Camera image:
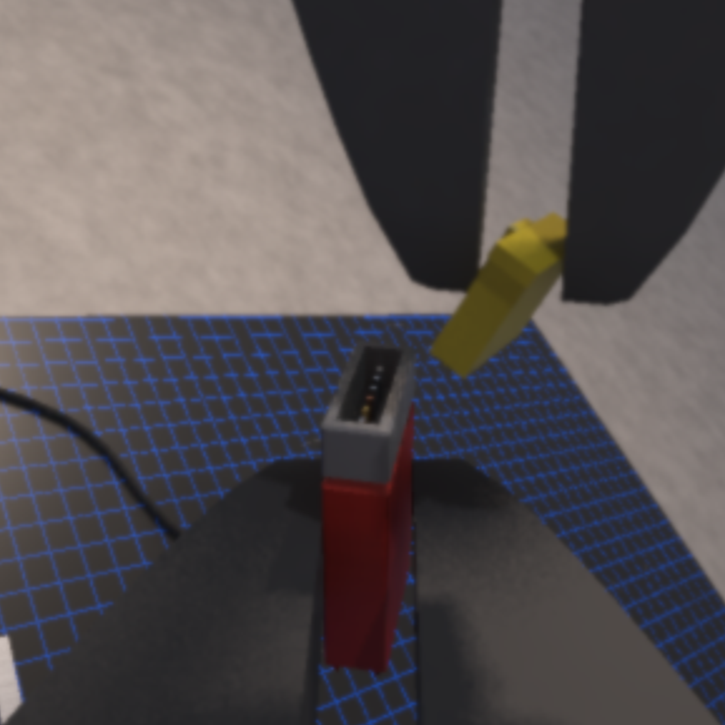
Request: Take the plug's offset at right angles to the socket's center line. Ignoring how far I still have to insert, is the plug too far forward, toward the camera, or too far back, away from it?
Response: It's too far forward.
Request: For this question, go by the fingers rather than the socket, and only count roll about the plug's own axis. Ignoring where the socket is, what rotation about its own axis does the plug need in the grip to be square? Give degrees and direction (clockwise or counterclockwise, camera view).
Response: 20° counterclockwise
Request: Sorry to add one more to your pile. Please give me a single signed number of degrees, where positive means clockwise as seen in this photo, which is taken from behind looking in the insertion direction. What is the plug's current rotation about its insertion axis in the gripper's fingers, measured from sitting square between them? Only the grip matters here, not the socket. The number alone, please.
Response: 20
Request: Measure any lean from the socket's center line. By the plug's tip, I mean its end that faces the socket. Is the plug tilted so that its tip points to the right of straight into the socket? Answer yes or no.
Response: no
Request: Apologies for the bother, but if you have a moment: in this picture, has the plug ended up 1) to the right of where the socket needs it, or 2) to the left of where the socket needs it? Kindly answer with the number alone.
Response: 1
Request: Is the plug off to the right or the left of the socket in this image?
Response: The right
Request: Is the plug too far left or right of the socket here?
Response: right
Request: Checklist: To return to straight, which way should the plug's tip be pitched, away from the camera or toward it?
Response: The tip should be pitched 3° toward the camera.
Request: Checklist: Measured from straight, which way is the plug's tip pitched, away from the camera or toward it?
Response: The tip is pitched 3° away from the camera.
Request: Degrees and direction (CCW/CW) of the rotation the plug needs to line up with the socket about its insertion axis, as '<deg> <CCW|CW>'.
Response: 20 CCW
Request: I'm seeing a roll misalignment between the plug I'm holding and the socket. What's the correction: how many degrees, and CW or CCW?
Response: 20° CCW
